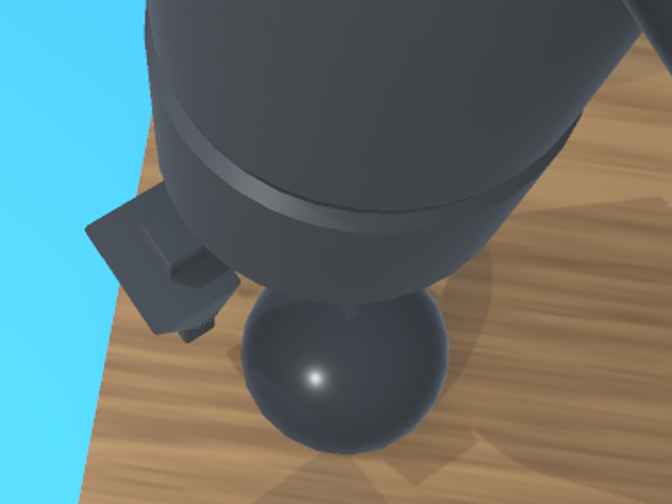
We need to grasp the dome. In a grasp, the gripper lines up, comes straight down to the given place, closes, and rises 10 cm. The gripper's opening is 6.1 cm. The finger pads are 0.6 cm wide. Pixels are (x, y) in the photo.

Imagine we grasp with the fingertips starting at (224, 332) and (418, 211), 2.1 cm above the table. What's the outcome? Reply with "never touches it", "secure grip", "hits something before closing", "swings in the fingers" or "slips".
slips
